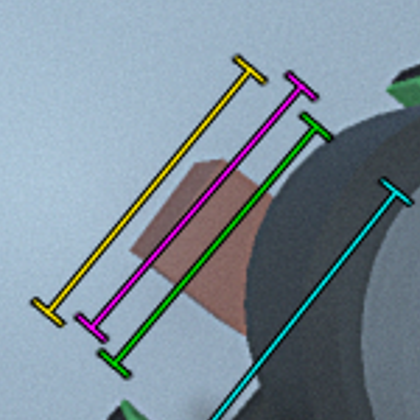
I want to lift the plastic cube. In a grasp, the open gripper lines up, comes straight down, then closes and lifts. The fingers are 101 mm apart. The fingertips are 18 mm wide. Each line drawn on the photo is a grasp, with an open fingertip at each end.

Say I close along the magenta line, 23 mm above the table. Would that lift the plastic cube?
Yes
